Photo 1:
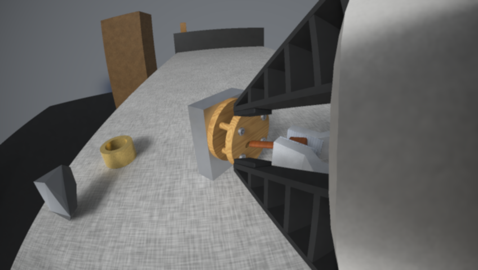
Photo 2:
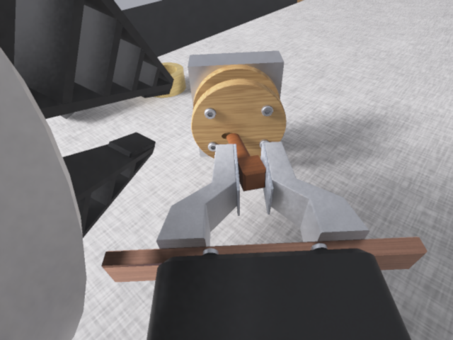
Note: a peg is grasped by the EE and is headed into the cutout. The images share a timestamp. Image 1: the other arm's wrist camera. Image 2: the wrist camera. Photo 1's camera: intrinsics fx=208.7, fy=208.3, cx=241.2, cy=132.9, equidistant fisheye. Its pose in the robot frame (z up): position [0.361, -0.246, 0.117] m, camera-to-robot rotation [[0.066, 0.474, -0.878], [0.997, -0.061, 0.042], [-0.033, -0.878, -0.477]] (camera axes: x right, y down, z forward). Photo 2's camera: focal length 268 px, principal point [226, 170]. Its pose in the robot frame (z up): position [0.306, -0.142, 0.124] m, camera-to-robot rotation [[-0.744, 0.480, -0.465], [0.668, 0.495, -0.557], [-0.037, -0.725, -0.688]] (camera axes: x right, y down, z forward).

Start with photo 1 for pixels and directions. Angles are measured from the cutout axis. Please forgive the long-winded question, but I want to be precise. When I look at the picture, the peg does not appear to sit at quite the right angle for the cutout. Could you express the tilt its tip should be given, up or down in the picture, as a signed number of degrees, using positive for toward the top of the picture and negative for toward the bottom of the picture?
+13°

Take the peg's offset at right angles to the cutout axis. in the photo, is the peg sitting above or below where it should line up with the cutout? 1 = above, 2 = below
1

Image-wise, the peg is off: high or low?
High

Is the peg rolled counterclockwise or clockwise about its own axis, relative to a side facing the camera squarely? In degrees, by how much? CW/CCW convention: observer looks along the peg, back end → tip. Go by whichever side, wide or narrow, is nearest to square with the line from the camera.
Unclear from this view: probably between 6 degrees clockwise and 43 degrees counterclockwise. A closer look or another angle would help.

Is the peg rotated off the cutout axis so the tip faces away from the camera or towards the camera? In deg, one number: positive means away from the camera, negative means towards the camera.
-3

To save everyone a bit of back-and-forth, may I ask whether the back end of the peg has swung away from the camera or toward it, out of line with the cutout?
Away

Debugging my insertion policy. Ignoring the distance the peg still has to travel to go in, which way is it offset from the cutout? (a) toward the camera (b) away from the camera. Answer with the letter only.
b

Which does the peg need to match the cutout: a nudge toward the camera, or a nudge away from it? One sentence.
It needs a nudge toward the camera.
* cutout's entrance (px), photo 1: [248, 144]
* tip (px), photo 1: [251, 143]
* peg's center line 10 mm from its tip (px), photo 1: [263, 144]
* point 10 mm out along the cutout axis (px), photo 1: [259, 148]
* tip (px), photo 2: [232, 136]
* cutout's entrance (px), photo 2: [228, 135]
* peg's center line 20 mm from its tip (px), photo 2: [241, 154]
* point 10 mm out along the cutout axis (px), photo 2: [228, 147]
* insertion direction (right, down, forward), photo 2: [-0.03, -0.69, 0.73]
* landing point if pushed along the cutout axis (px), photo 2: [232, 135]
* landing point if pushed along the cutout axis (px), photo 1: [250, 143]
